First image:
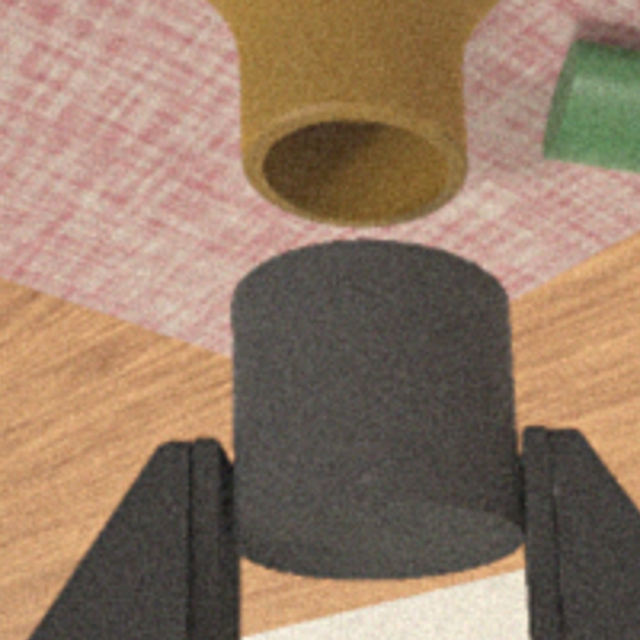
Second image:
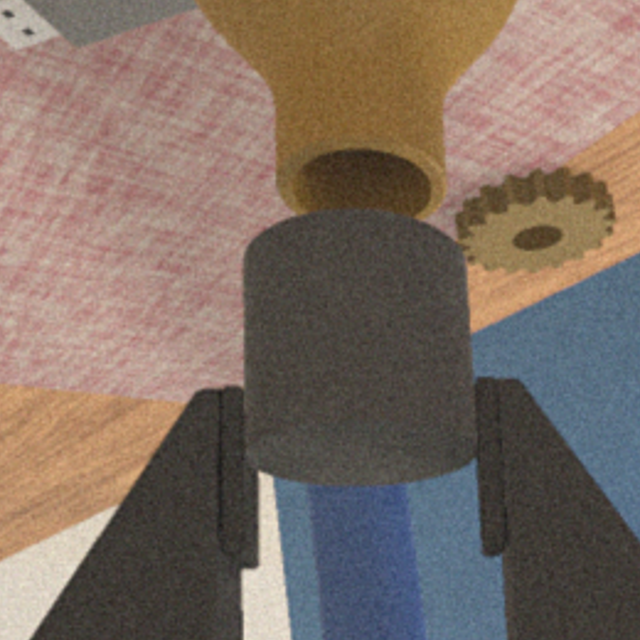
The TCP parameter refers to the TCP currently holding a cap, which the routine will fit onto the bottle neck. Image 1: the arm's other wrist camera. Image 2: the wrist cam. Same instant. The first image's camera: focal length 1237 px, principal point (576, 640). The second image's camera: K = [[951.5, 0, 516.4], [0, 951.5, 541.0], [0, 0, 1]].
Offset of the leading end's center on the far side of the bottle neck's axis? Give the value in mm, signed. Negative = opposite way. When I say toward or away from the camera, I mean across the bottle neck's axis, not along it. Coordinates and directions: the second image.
-3
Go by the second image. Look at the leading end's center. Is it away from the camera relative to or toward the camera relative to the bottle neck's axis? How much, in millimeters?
3 mm toward
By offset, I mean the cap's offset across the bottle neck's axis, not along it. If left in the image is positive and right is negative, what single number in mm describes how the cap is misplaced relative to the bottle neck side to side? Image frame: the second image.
+1 mm
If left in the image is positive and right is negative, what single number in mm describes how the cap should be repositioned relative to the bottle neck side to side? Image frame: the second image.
-1 mm
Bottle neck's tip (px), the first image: (356, 173)
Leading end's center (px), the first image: (373, 307)
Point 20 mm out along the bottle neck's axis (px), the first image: (365, 404)
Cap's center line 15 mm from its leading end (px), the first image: (379, 479)
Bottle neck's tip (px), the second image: (362, 191)
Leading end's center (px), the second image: (357, 266)
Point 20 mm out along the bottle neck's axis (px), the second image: (369, 363)
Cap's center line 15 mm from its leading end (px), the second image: (362, 403)
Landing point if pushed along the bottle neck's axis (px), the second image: (353, 176)
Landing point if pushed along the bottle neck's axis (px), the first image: (368, 192)
